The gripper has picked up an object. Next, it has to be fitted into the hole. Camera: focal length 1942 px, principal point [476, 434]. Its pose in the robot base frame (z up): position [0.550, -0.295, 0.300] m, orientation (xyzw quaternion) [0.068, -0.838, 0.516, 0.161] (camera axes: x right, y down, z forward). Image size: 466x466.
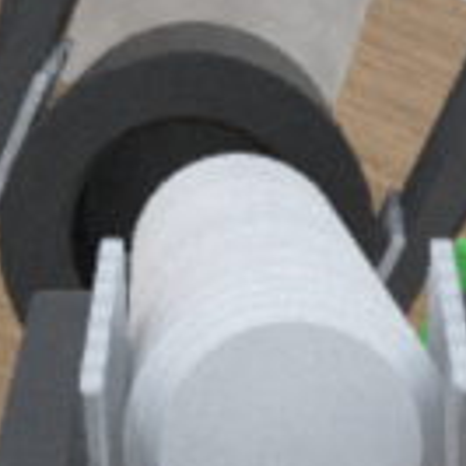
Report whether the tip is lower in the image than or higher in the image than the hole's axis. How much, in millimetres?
0 mm
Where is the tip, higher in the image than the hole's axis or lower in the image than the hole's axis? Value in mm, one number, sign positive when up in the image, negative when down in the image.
0
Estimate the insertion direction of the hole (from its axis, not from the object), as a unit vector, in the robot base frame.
[-0.01, -0.97, -0.23]
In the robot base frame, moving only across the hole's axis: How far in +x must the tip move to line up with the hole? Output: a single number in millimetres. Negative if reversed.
+4
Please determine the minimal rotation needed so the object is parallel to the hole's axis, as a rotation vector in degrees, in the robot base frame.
[-1, 0, -2]
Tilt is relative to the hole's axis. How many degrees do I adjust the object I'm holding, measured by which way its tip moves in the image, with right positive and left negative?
2°
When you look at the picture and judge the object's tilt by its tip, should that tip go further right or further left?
The tip should go further right.
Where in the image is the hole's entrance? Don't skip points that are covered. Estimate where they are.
[189, 242]
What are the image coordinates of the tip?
[238, 257]
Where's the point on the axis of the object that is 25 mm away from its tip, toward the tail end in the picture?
[254, 315]
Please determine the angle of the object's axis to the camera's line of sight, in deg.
9
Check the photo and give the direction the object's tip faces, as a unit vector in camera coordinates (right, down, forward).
[-0.16, -0.25, 0.96]
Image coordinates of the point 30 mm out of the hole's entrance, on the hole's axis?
[180, 310]
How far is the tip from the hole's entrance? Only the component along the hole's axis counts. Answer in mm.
Hard to tell from nearly end-on: about 0 to 15 mm. A side view would help.
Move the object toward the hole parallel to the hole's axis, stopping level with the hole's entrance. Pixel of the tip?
[237, 236]
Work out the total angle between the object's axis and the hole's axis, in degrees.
2
